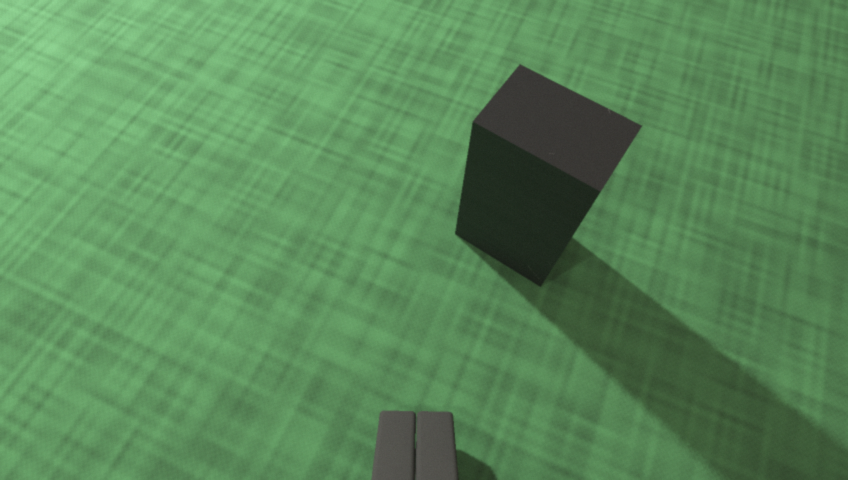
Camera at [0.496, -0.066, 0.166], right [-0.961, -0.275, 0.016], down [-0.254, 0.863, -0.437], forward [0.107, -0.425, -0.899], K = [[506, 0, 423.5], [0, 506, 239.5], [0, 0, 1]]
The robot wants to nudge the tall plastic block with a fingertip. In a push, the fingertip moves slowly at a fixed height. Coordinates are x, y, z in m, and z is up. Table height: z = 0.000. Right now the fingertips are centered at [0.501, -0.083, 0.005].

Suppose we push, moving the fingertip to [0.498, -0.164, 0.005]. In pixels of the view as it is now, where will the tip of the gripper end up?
[485, 202]

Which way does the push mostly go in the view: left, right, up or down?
up

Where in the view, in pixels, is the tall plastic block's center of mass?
[531, 189]

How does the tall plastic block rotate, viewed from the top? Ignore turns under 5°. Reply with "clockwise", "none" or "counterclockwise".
clockwise

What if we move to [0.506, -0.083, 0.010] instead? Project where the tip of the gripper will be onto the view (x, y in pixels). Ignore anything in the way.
[398, 417]

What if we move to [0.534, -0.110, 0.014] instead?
[338, 300]
